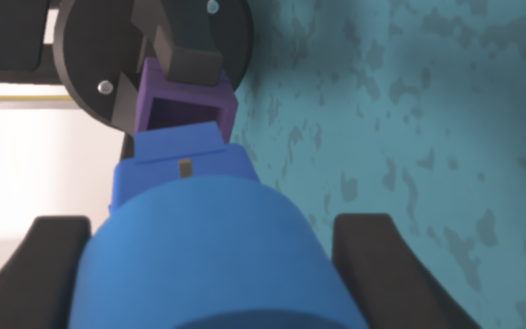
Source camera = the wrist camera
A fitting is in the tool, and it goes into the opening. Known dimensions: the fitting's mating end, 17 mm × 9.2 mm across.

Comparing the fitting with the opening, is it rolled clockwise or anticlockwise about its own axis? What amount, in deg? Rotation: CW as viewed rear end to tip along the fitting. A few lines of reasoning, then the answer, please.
Across its tip, its midline runs from (139, 152) to (215, 140)
Matched to the opening, that would run from (139, 141) to (214, 151)
So it's rolled about 17° anticlockwise
Answer: 17 deg anticlockwise
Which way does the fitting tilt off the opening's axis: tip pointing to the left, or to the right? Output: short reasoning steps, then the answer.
Tip at (177, 146)
30 mm back along its center line: (193, 235)
If it were straight, that would be at (187, 240)
The difference has a component of 7.2 px to the right
At about 6.6 px/mm, that's 7.2 / 6.6 = 1.1 mm
Its rear end leans asin(1.1 / 30) = 2° that way, so its tip points to the left
Answer: left
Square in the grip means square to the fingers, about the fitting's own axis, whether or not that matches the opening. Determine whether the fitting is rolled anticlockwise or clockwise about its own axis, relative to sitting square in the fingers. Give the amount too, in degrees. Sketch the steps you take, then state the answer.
Across its tip, its midline runs from (139, 152) to (215, 140)
Square in the fingers, that would run from (138, 149) to (215, 143)
So it's rolled about 5° anticlockwise
Answer: 5 deg anticlockwise
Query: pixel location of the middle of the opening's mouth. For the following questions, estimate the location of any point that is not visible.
(186, 122)
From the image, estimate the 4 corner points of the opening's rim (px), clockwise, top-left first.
(153, 96), (227, 108), (218, 146), (145, 136)
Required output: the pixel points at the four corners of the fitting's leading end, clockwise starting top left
(136, 132), (213, 121), (216, 159), (141, 171)
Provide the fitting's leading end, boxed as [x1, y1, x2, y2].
[136, 121, 216, 171]
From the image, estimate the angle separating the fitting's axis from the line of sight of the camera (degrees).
27
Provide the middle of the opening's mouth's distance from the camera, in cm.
11.8 cm
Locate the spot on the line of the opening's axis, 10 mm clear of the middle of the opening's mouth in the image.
(189, 142)
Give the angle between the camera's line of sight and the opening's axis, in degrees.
25
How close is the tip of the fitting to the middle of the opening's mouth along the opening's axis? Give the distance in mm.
10.7 mm
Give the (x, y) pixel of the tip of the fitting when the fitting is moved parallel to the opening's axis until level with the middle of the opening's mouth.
(175, 124)
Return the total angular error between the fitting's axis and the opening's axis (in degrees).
2
